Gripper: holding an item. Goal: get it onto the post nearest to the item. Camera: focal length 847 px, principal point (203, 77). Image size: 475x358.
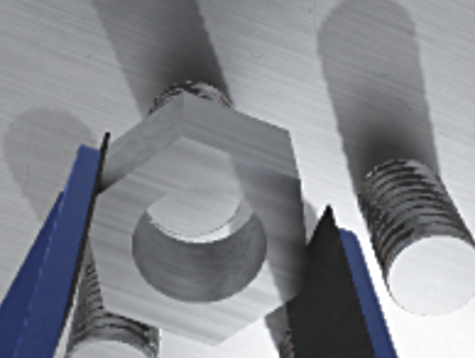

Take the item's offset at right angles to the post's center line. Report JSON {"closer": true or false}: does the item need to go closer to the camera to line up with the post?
{"closer": false}

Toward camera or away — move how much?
6.5 mm away from the camera.

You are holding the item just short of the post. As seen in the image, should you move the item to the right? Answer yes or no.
No

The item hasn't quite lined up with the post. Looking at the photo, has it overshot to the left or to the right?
It has overshot to the right.

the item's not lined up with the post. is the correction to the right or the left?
to the left
